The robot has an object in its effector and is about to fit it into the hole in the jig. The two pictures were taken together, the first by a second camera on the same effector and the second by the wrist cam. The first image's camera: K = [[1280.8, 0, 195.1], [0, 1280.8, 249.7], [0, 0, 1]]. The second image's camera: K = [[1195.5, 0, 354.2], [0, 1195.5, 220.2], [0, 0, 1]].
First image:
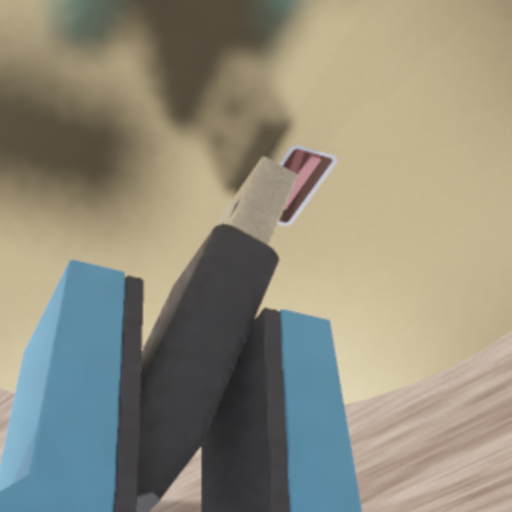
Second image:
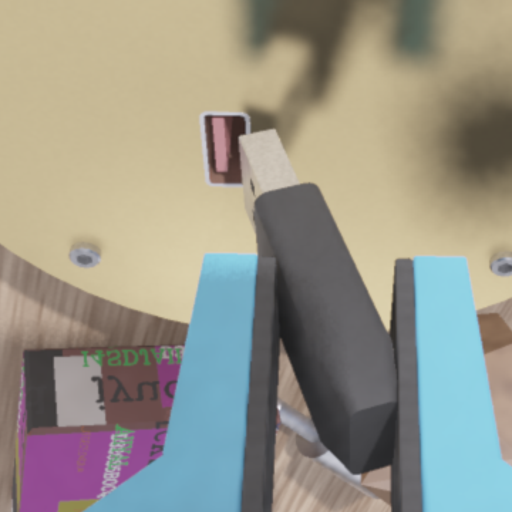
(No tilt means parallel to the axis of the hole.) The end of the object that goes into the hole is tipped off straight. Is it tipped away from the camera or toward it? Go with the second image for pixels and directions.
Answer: away

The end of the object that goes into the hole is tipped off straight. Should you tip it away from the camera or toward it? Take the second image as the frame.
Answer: toward

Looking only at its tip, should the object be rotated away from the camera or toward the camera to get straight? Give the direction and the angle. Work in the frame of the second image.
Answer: Toward the camera, 8.5°

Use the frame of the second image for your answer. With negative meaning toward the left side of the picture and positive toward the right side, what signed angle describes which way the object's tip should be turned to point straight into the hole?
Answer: +18.1°

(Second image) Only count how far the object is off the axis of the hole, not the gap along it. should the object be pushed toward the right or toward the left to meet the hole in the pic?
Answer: toward the left

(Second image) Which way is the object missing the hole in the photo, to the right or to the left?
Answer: It's missing it to the right.

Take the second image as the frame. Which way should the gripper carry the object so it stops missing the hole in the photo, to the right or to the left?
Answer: It should carry it to the left.
